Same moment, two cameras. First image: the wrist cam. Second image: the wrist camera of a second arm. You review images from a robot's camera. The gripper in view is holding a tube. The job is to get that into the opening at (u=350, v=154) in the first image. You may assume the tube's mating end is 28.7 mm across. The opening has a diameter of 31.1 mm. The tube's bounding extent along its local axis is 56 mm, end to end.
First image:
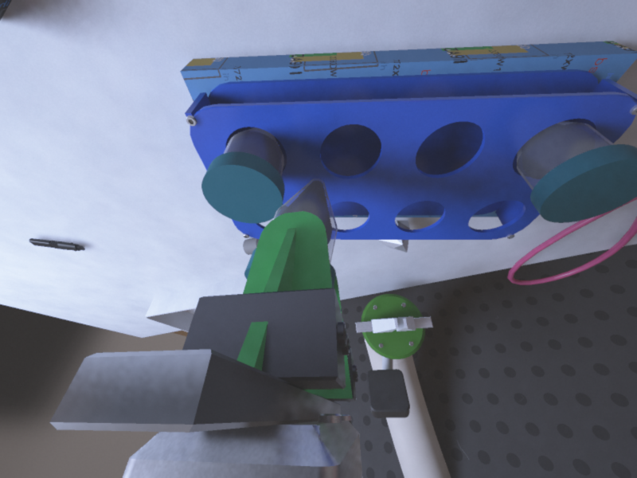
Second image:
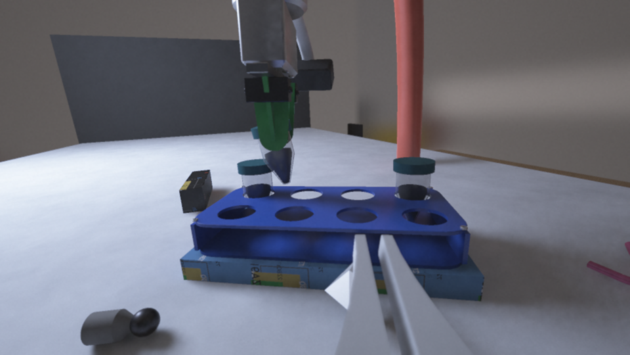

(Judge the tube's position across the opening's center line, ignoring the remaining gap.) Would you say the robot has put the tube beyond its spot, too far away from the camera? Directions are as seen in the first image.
Yes
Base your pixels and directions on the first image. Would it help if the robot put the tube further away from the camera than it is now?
No
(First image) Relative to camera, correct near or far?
Near
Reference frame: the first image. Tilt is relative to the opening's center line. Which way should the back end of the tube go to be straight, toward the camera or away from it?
Toward the camera, by 4°.
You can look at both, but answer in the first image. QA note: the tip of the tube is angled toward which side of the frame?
Right
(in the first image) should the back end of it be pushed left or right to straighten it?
right
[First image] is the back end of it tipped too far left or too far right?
left
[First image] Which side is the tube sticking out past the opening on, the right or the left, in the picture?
left
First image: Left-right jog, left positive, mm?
-17 mm
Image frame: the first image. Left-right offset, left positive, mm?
17 mm
